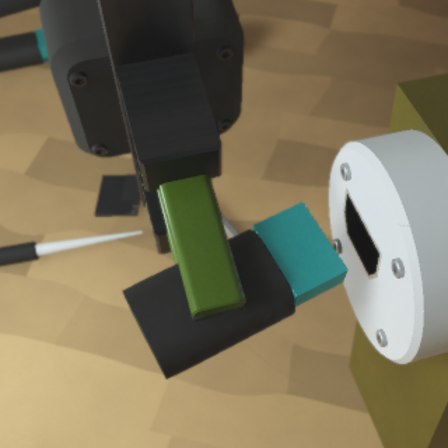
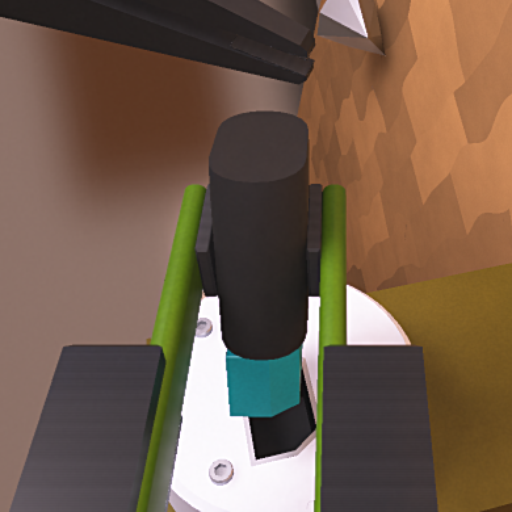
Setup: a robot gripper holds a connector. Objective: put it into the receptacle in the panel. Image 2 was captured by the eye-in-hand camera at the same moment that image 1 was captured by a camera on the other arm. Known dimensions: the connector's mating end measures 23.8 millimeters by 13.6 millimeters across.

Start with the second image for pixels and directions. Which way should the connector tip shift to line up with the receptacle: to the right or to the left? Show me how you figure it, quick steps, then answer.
Tip at [269, 372], receptacle at [277, 400]
Gap along the axis ≈ 11.6 mm
Pushed straight in, it lands at [272, 400]
Its miss has a component of 5.1 px to the left
Scale that way ≈ 4.54 px/mm
Offset = 5.1 / 4.54 = 1.1 mm
So: right
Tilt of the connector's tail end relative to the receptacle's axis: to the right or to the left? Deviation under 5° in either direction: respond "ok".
ok
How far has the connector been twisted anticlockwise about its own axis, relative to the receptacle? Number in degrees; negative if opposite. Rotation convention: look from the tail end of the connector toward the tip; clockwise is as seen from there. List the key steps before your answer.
Across its tip, its midline runs from [237, 372] to [301, 373]
Matched to the receptacle, that would run from [237, 378] to [300, 367]
So it's rolled about 14° clockwise
So: -14
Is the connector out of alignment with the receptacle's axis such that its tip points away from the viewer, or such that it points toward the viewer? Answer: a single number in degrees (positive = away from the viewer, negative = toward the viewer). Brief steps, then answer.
If it were straight, the connector would be seen about 32° from end-on
It's seen about 44° from end-on
Its tail end leans 44 - 32 = 12° away from the viewer, so its tip points toward the viewer
So: -12
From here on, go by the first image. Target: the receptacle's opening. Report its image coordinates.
[360, 238]
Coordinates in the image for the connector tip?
[322, 245]
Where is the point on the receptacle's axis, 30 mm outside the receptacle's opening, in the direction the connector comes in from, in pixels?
[259, 262]
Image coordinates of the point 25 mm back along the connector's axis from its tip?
[244, 284]
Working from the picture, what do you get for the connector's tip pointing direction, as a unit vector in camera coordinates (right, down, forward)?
[0.87, -0.43, 0.23]
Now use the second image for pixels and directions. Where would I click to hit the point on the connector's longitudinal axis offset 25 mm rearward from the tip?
[265, 279]
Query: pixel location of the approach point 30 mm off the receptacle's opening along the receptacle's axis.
[268, 321]
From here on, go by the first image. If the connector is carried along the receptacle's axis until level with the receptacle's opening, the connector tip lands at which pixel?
[361, 236]
